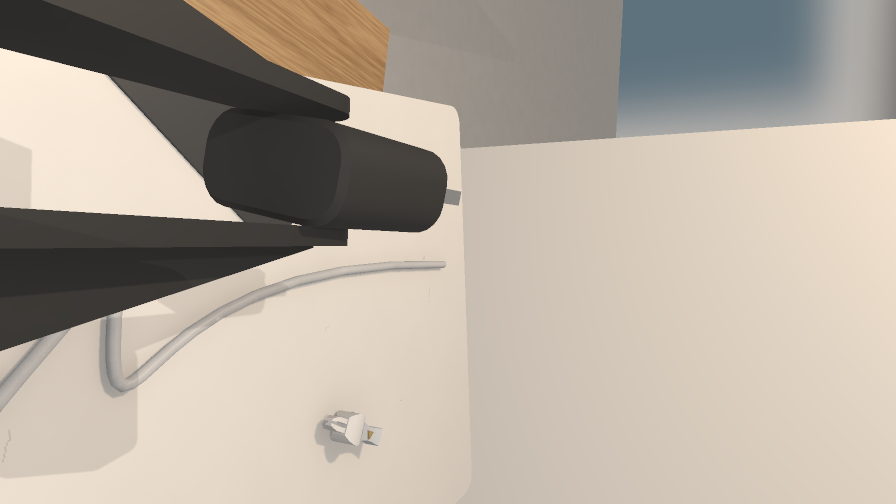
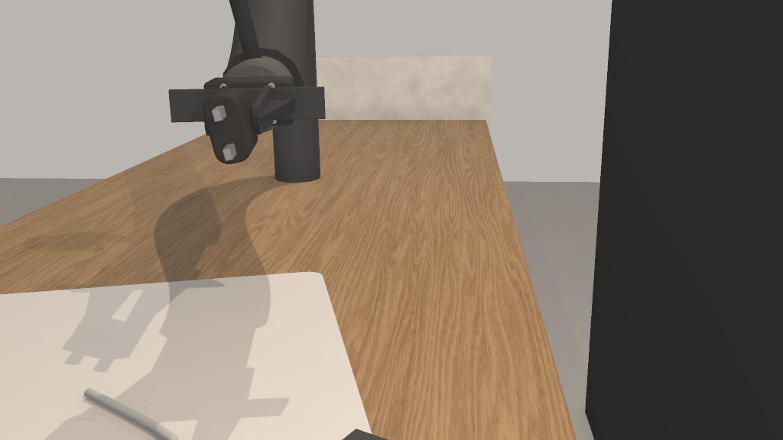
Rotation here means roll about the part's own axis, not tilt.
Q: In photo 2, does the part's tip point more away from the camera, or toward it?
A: Toward

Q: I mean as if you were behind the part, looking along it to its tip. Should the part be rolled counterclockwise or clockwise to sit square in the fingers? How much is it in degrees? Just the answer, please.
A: 10.9° counterclockwise

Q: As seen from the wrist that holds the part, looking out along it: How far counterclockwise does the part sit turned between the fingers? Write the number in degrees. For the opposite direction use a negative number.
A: -10.9
